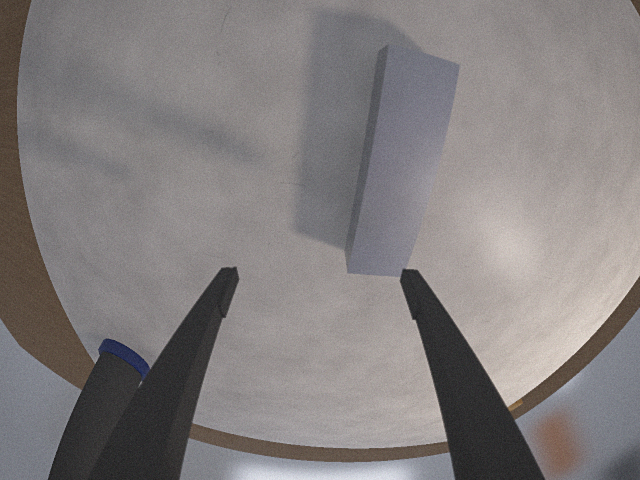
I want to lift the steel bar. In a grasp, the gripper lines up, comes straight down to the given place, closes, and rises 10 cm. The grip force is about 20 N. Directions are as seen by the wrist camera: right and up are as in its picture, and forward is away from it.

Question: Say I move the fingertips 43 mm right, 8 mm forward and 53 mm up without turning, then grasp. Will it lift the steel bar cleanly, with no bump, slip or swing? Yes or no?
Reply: Yes

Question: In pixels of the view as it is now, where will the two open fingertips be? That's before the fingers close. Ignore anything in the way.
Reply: (323, 172) and (462, 180)
